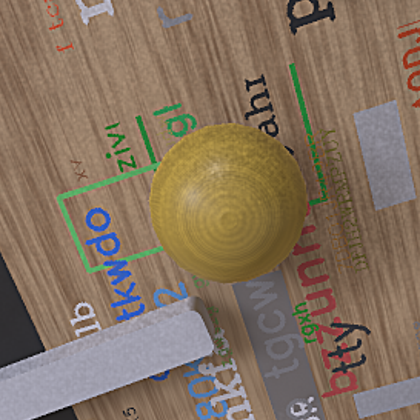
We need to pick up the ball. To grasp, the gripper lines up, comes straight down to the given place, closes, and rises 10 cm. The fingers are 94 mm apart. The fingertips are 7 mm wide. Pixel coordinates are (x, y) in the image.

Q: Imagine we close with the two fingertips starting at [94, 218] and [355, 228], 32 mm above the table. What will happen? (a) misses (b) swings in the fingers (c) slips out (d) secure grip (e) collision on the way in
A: d
